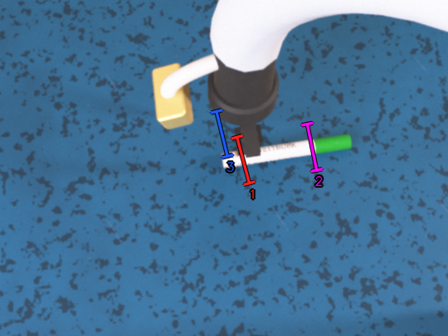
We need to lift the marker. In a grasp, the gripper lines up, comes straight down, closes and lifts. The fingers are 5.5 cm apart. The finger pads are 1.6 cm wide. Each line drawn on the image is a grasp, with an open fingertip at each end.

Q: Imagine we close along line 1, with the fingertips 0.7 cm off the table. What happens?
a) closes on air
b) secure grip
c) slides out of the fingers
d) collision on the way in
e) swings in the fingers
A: b
